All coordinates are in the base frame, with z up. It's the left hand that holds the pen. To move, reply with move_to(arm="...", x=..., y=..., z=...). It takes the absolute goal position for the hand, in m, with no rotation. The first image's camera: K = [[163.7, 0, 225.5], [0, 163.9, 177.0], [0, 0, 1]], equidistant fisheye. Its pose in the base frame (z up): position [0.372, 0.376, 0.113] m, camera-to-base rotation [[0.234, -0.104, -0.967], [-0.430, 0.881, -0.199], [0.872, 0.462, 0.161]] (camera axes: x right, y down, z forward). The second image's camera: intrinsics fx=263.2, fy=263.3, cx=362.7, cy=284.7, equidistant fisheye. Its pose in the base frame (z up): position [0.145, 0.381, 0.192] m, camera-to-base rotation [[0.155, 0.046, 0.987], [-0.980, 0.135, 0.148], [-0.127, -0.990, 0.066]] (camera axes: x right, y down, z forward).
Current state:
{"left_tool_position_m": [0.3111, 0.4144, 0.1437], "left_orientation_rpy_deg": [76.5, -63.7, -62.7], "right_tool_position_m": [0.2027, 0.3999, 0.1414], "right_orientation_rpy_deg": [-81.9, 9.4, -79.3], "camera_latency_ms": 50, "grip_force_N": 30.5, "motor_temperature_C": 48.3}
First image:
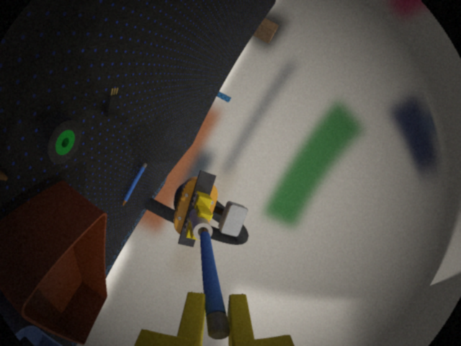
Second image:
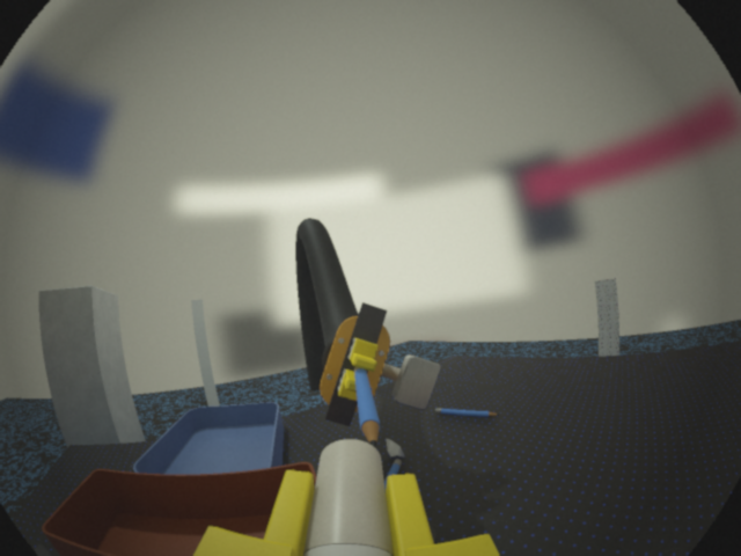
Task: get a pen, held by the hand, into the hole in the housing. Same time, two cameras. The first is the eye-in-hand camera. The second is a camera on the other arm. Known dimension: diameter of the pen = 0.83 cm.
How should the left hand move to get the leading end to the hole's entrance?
move_to(arm="left", x=0.2985, y=0.4200, z=0.1465)
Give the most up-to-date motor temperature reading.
48.3 C
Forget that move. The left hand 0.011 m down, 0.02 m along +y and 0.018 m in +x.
move_to(arm="left", x=0.3291, y=0.4344, z=0.1327)
